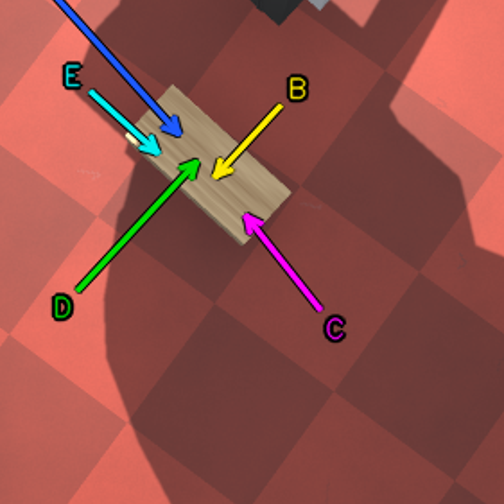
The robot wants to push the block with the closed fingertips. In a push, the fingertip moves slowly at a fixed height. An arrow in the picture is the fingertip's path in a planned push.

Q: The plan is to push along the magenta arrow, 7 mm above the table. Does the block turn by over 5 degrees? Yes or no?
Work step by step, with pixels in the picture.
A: The push goes from (319, 308) to (246, 216).
In the picture, it goes mostly up.
The center of mass is at (207, 166).
The push's line passes through the center of mass.
Pushing up, through the center of mass, slides it with almost no turn.
Answer: No
